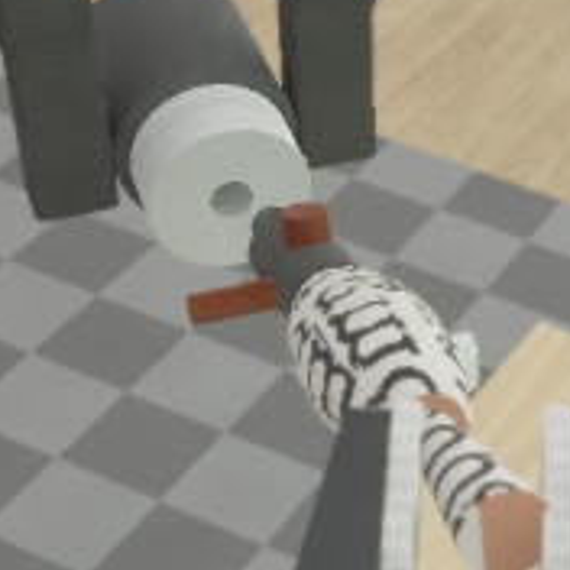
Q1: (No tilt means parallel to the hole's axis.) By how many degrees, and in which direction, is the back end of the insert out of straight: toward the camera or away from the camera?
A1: 17°, toward the camera
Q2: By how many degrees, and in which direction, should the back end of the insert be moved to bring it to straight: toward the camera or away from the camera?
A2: 17°, away from the camera
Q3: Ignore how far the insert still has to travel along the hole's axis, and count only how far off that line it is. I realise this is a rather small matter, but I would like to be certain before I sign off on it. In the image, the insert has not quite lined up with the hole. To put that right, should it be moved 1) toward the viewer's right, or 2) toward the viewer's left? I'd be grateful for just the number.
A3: 2
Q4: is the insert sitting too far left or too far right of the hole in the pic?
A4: too far right
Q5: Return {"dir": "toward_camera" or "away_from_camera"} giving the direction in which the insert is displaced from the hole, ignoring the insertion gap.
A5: {"dir": "toward_camera"}
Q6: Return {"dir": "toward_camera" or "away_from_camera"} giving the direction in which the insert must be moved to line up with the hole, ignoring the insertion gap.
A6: {"dir": "away_from_camera"}
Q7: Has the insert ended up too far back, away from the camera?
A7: No
